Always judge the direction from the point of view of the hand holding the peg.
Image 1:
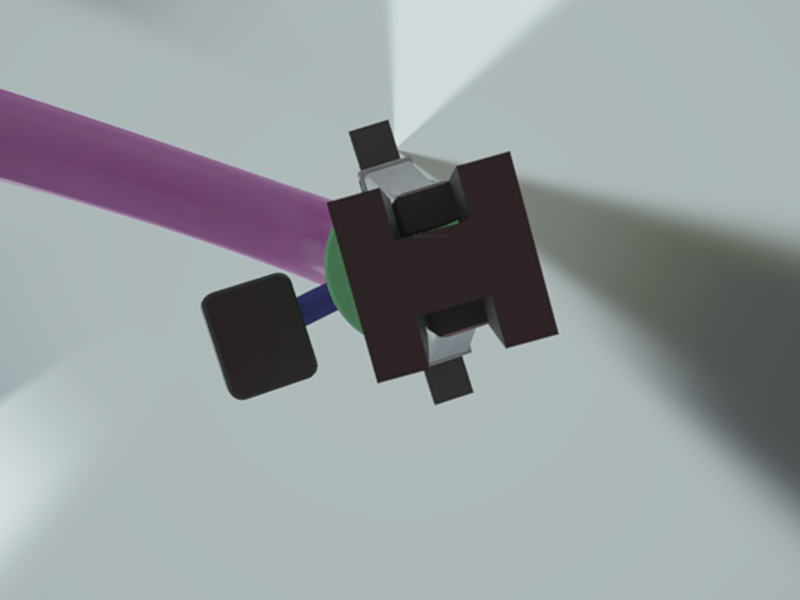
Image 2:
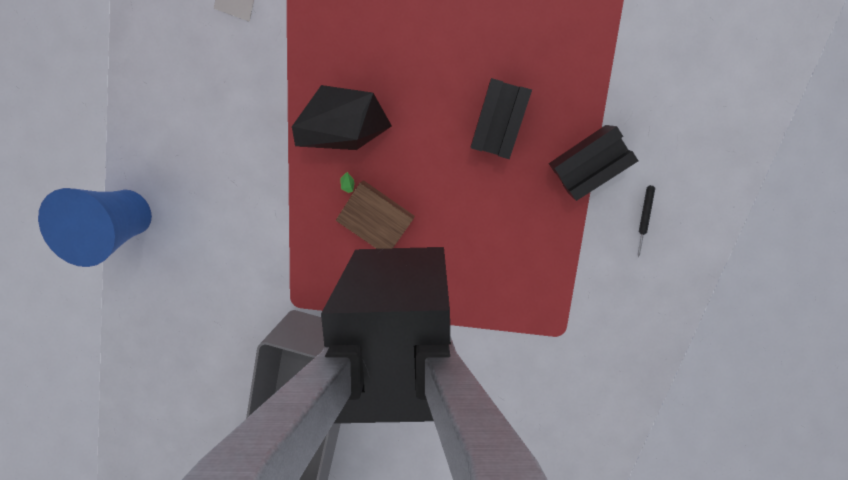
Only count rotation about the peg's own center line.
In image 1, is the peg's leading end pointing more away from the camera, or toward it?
toward

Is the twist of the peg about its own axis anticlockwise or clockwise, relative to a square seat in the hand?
anticlockwise

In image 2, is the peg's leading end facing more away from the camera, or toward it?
away
